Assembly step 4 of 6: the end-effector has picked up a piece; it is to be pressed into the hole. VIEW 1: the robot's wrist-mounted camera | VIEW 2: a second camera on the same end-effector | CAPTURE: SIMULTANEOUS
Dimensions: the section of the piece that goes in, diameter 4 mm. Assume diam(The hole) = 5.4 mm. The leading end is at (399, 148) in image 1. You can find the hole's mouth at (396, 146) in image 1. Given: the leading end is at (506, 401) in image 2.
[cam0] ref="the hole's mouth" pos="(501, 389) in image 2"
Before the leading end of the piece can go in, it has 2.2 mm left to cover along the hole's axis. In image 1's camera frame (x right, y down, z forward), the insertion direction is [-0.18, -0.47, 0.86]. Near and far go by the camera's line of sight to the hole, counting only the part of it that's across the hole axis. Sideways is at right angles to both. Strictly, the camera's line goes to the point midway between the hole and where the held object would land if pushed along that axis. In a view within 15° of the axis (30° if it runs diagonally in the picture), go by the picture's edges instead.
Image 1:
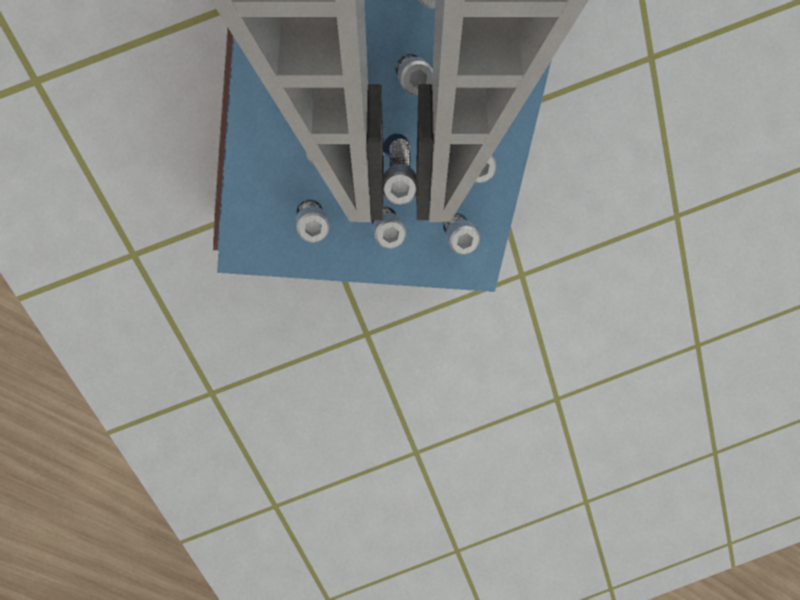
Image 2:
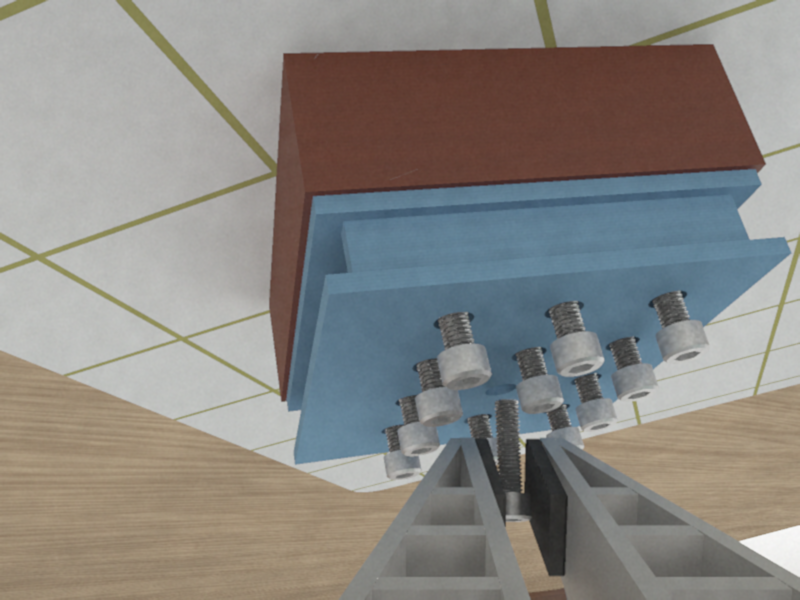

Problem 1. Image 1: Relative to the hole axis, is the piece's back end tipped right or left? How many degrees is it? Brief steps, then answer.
Leading end at (399, 148)
10 mm back along its center line: (399, 168)
If it were straight, that would be at (409, 165)
The difference has a component of 10.3 px left
At about 5.47 px/mm, that's 10.3 / 5.47 = 1.9 mm
Its back end leans asin(1.9 / 10) = 11° that way, so its leading end points right
Answer: Left, 11°
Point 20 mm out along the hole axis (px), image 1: (416, 182)
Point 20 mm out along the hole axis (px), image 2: (530, 510)
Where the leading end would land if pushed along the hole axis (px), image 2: (503, 388)
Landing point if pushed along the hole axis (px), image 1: (397, 144)
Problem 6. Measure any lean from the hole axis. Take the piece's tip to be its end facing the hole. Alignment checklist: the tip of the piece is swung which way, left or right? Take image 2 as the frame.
right
